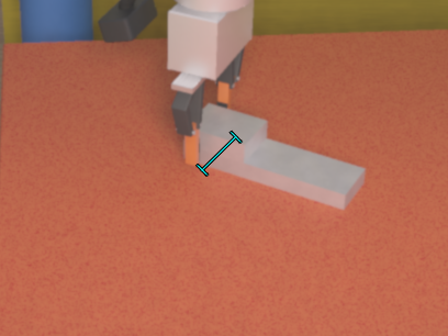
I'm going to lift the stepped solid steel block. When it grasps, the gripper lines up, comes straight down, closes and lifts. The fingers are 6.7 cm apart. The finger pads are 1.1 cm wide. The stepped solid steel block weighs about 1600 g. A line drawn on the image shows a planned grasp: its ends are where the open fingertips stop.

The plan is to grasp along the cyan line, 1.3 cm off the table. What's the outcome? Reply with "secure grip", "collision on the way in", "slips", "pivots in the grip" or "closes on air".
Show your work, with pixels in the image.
Open fingertips: (202, 169) and (235, 136)
Way in: a finger hits the stepped solid steel block at (232, 115).
Answer: collision on the way in
